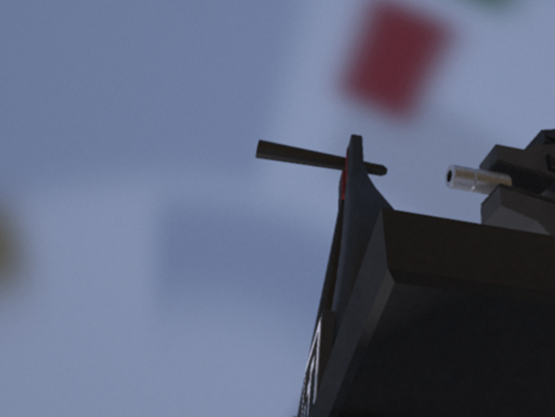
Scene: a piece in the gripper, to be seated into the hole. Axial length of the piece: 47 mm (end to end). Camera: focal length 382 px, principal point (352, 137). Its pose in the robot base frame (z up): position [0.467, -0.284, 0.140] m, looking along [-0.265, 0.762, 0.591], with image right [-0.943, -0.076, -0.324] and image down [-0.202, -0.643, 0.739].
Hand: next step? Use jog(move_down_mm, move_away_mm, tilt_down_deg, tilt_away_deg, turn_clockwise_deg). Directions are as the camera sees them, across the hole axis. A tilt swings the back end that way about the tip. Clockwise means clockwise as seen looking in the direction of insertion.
jog(-2.3, 2.6, 0, 0, 0)

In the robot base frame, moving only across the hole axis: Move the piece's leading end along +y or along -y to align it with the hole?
+y

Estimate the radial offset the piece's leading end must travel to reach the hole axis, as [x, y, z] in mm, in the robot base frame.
[-0.3, 3.5, 0.0]

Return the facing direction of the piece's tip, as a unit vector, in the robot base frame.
[-0.99, -0.10, -0.11]

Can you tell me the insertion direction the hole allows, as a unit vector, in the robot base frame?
[-0.99, -0.09, -0.11]
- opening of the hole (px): (449, 176)
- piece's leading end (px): (386, 171)
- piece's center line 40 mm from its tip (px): (278, 152)
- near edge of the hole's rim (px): (451, 176)
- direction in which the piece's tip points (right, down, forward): [0.98, 0.18, 0.12]
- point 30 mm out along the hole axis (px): (374, 163)
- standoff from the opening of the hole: 25 mm
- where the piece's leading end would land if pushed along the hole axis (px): (451, 182)
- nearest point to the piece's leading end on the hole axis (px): (385, 165)
